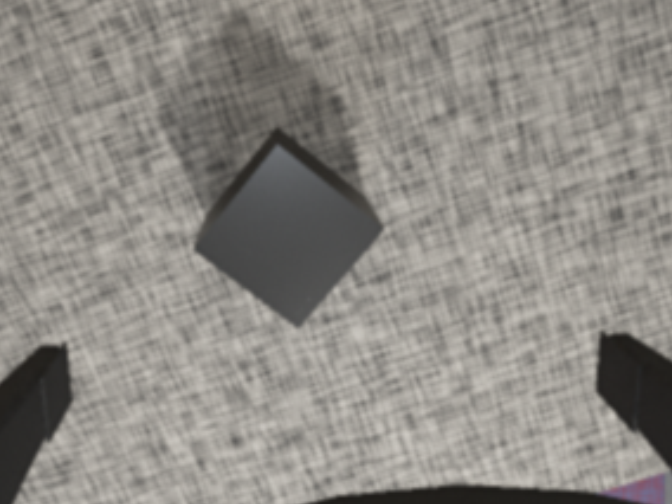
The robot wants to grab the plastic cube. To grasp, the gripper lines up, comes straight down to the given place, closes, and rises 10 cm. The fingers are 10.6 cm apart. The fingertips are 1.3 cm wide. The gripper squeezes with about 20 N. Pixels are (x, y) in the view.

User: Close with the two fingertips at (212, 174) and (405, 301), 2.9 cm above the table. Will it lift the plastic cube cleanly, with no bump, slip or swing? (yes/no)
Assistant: yes
